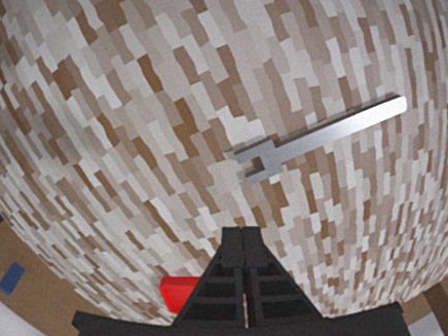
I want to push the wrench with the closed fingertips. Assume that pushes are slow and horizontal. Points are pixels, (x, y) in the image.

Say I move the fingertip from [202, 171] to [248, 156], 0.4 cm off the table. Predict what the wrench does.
It slides along with almost no turn.
